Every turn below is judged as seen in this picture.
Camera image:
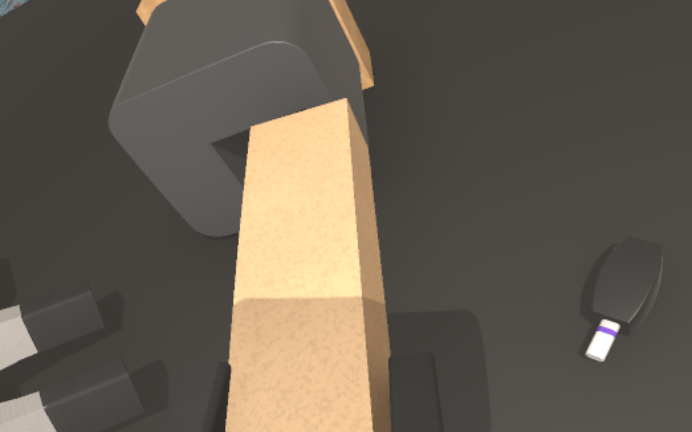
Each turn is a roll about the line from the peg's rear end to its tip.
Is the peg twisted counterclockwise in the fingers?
Yes
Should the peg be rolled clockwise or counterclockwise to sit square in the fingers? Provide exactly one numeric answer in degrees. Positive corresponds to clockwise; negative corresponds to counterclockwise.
+13
